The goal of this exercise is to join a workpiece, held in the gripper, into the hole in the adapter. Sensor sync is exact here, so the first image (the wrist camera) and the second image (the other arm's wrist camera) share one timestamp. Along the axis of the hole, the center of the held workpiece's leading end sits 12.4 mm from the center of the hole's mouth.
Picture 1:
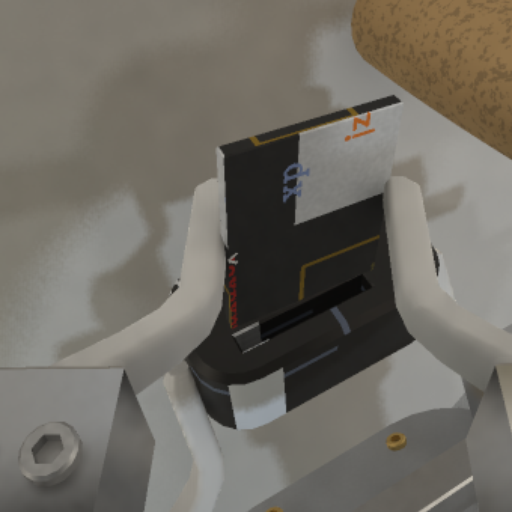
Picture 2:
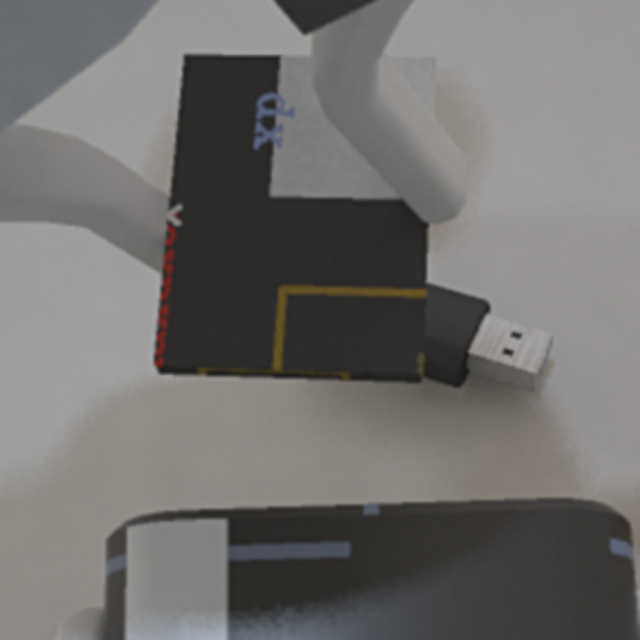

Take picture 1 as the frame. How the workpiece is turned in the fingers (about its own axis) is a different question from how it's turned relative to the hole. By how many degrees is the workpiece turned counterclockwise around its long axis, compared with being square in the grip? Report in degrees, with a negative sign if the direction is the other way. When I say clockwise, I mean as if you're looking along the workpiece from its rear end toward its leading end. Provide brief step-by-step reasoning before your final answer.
Across its leading end, its midline runs from [228, 324] to [369, 265]
Square in the fingers, that would run from [222, 291] to [382, 295]
So it's rolled about 29° counterclockwise
=> 29
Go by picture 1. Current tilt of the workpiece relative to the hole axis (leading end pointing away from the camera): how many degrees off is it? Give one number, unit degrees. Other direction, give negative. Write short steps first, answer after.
If it were straight, the workpiece would be seen about 34° from end-on
It's seen about 38° from end-on
Its rear end leans 38 - 34 = 4° away from the camera, so its leading end points towards the camera
=> -4
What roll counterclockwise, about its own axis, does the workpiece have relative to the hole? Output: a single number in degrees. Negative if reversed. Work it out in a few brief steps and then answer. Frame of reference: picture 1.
Across its leading end, its midline runs from [228, 324] to [369, 265]
Matched to the hole, that would run from [229, 325] to [368, 264]
So it's rolled about 1° clockwise
=> -1
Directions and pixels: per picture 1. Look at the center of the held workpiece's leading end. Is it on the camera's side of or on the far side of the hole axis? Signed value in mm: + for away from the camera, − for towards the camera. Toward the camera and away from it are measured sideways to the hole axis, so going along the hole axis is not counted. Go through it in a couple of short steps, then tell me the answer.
Picture 1: leading end at [302, 293], hole at [305, 309]
Picture 2: leading end at [288, 375], hole at [325, 520]
Let g be the gap along the axis, d the offset away from picture 1's camera, and s the offset to the right in picture 1
s ≈ -0.4 mm
In picture 1 it looks 2.4 mm out along the axis: 0.54 g + 0.84 d = 2.4
In picture 2 it looks 13.0 mm out along the axis: 0.97 g - 0.21 d + 0.13 s = 13.0
Solving: g = 12.4 mm, d = -5.1 mm
=> -5.1
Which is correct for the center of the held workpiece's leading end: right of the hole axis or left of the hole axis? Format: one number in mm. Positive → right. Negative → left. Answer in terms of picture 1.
-0.4
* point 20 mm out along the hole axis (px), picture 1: [304, 234]
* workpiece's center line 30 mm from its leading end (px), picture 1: [314, 136]
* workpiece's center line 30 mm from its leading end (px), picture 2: [308, 80]
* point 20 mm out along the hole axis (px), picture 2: [320, 316]
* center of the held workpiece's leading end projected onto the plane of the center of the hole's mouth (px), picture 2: [290, 509]
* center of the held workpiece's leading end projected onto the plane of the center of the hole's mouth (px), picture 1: [303, 336]
